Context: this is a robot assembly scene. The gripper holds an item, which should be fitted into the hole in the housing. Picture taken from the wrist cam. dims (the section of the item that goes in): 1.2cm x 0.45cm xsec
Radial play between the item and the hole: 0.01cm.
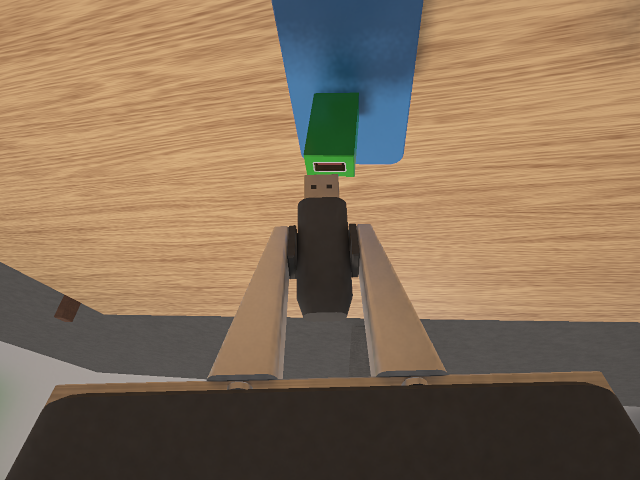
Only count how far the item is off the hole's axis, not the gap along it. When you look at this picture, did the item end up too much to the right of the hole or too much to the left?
left
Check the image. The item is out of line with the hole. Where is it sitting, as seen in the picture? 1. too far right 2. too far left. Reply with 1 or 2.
2
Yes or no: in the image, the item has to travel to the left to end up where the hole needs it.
No
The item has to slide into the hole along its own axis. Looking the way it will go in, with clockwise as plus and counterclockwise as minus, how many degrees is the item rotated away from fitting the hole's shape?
+4°
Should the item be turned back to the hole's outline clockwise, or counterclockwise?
counterclockwise
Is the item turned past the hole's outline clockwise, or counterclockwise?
clockwise
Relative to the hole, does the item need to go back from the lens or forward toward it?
Back from the lens, 11 mm.
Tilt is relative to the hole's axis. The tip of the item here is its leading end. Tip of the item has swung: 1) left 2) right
1
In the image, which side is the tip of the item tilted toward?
Left
